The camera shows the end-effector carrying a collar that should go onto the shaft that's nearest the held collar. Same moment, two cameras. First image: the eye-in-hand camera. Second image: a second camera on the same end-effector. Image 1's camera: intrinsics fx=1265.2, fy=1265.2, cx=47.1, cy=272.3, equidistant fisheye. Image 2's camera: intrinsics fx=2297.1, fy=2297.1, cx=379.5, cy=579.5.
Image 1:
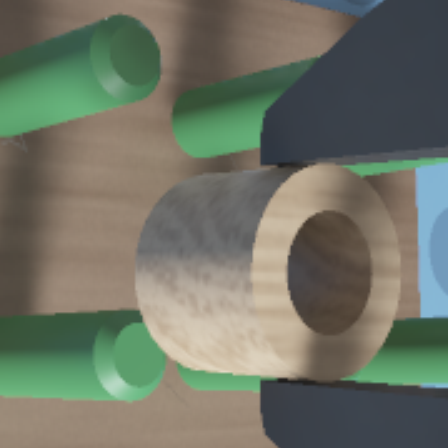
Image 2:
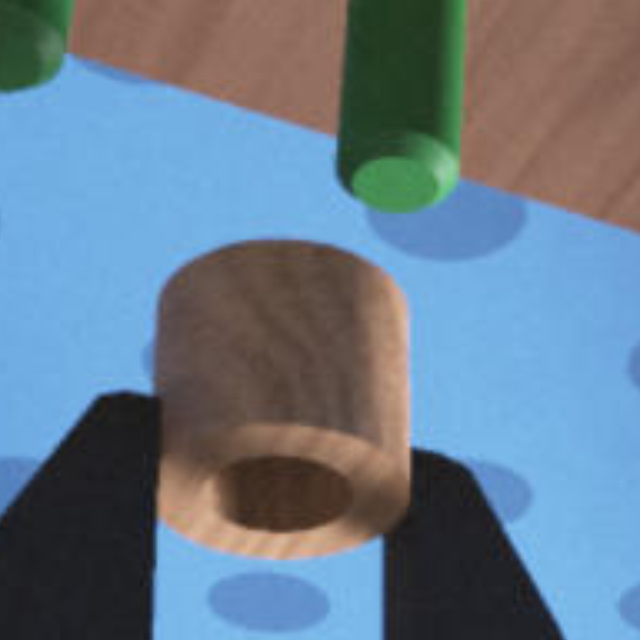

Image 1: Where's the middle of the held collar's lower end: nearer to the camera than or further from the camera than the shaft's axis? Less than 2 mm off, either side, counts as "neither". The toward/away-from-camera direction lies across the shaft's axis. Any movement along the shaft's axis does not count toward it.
neither
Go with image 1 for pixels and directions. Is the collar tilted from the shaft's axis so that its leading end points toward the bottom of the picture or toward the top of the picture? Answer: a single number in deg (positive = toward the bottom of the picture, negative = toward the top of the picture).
-3
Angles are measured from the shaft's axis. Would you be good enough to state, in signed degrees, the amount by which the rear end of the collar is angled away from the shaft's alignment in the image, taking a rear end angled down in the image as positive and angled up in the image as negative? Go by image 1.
+3°
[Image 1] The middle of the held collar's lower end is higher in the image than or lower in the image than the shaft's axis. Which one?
higher
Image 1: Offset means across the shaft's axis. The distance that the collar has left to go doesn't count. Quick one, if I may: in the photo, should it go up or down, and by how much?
Down, 7 mm
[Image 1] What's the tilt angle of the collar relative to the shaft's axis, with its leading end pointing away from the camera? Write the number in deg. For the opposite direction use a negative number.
0
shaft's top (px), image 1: (139, 355)
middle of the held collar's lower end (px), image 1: (209, 272)
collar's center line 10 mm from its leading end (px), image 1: (298, 272)
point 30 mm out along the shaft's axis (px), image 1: (404, 350)
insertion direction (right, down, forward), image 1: [-0.55, 0.06, 0.83]
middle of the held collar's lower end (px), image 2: (282, 311)
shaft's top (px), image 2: (395, 186)
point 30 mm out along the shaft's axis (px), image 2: (371, 587)
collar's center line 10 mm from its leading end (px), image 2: (279, 448)
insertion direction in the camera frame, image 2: [0.05, -0.87, 0.50]
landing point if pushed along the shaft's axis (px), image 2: (294, 170)
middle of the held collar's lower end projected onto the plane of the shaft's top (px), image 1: (124, 280)
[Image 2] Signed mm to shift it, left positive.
-7 mm
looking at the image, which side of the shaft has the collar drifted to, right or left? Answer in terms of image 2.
left
